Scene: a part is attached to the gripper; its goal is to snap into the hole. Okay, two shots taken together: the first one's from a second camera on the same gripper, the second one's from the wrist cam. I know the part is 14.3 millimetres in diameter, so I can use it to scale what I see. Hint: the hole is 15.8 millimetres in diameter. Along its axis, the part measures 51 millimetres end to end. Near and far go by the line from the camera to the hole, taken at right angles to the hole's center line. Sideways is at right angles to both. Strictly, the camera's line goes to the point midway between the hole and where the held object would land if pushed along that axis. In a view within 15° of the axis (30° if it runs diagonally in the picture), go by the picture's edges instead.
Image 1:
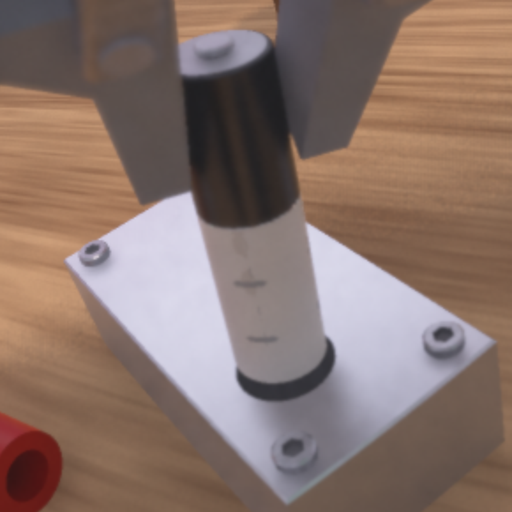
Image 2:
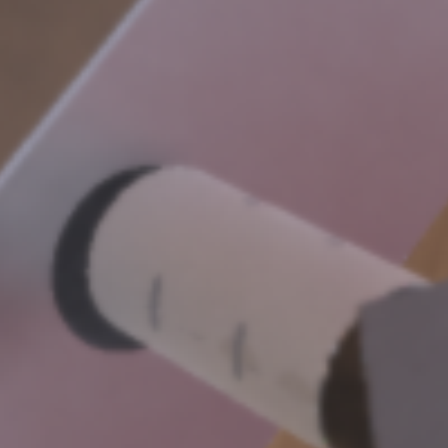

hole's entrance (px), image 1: (285, 362)
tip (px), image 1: (280, 351)
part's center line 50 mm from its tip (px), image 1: (214, 51)
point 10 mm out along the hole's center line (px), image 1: (269, 315)
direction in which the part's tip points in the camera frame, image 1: [0.20, 0.83, 0.52]
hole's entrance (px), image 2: (136, 260)
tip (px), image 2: (159, 249)
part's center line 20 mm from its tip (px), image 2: (319, 336)
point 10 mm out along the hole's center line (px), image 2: (207, 294)
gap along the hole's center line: 0.7 mm
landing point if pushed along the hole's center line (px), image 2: (154, 246)
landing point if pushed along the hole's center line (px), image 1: (281, 354)
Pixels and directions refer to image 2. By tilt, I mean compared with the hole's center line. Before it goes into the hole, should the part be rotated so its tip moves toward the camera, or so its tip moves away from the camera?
It should be rotated so its tip moves away from the camera.
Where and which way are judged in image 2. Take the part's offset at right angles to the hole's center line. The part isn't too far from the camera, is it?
Yes, it is.
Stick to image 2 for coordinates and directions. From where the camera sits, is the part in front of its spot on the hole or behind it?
behind
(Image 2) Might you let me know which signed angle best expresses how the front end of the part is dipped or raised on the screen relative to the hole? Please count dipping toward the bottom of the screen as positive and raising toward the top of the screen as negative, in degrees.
-2.7°
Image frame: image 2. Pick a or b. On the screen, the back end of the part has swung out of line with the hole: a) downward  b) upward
a
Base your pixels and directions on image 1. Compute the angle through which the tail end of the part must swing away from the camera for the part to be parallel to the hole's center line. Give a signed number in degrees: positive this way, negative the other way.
-0.4
